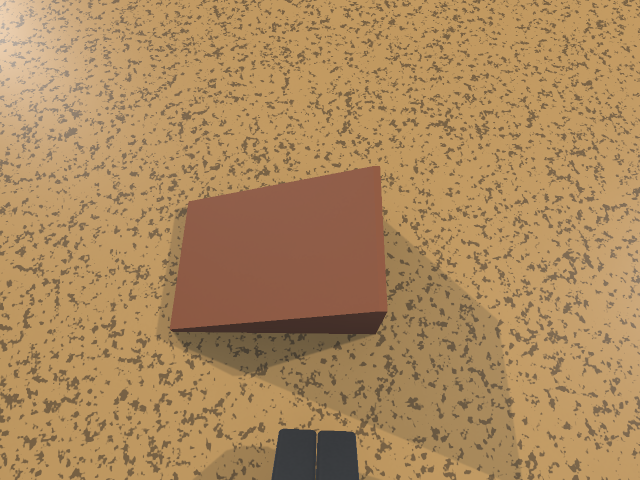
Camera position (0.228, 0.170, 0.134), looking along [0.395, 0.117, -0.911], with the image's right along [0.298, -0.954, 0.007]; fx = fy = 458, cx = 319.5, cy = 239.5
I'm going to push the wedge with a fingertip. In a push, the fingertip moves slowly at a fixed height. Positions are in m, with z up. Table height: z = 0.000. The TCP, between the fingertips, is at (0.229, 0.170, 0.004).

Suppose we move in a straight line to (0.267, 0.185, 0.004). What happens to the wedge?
It slides along with almost no turn.

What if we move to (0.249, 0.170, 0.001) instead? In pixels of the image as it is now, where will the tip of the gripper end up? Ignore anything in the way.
(338, 370)
